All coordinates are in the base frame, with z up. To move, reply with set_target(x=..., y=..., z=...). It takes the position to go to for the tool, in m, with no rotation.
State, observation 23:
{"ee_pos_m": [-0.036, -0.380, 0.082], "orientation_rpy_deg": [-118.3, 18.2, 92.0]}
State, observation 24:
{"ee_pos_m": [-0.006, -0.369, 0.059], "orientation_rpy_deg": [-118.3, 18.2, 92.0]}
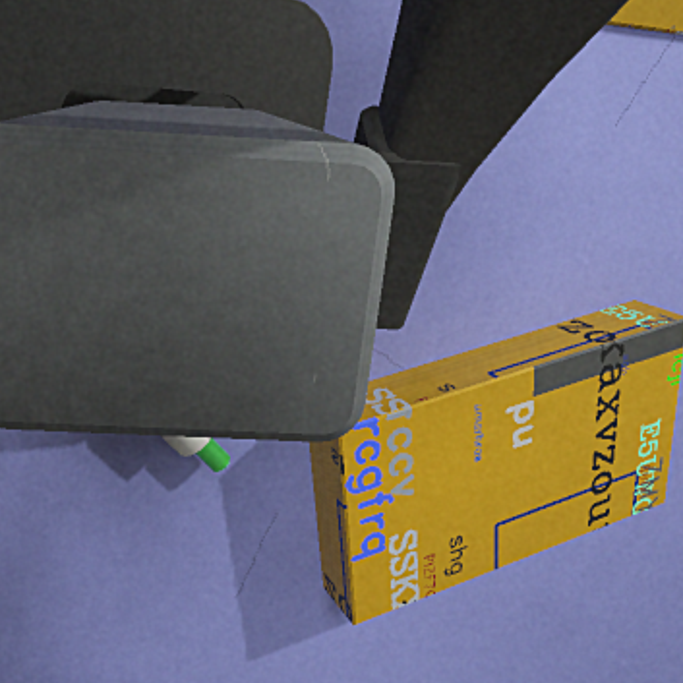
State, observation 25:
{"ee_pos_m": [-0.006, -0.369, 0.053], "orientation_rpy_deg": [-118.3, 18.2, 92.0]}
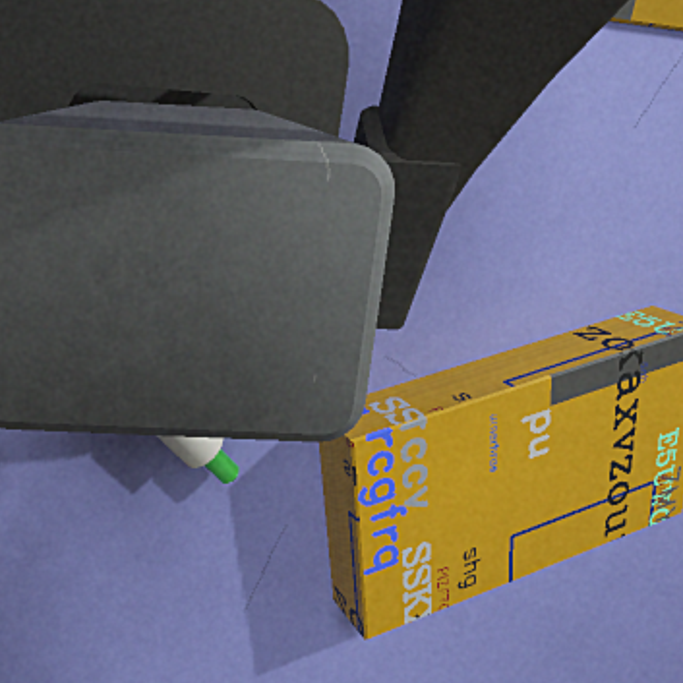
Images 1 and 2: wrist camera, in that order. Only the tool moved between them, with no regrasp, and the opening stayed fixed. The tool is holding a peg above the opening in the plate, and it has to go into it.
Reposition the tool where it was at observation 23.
set_target(x=-0.036, y=-0.380, z=0.082)

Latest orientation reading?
[-118.3, 18.2, 92.0]
